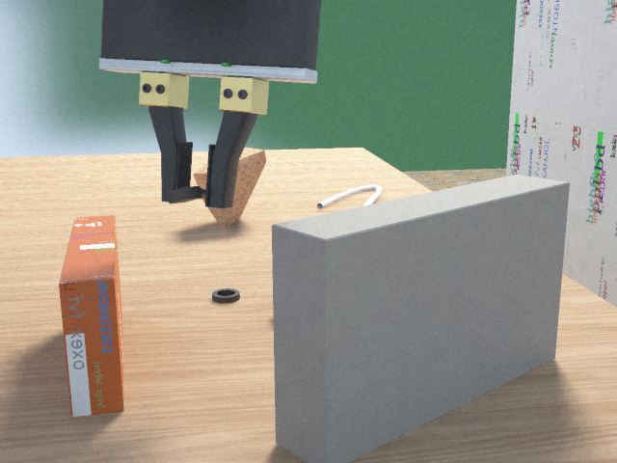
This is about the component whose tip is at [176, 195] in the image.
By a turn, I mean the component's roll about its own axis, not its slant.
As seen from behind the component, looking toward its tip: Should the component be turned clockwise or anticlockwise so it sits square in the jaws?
Anticlockwise
